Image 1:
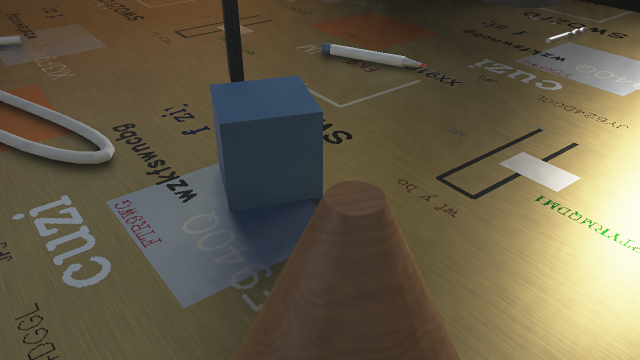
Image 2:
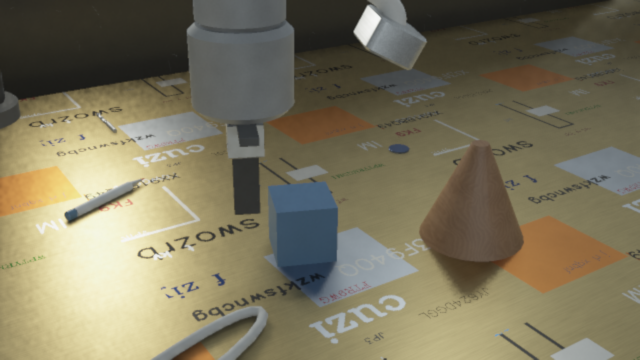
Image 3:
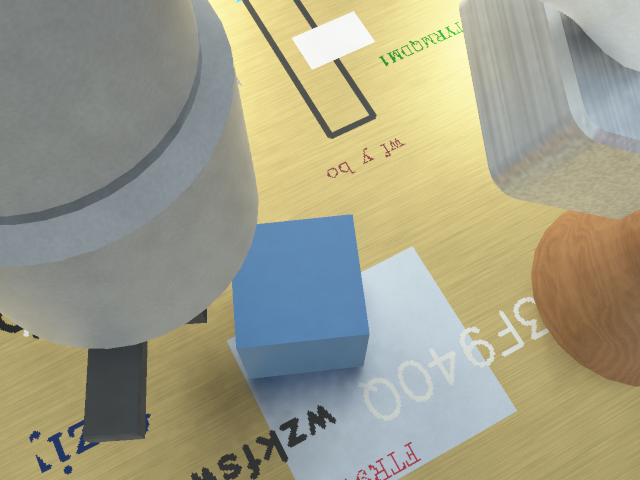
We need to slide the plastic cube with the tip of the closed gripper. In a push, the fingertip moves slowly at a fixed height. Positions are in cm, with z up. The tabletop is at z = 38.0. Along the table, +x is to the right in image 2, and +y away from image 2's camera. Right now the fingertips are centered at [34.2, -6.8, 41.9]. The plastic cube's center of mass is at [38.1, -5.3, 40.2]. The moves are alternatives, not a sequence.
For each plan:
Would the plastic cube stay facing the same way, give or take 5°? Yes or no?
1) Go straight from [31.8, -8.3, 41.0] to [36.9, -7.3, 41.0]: No
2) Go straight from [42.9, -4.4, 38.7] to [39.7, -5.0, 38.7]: Yes
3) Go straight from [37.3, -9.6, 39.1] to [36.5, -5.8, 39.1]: No
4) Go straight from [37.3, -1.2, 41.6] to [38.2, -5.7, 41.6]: Yes
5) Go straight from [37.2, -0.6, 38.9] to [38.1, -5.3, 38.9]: Yes
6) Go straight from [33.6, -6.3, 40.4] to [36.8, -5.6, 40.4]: Yes
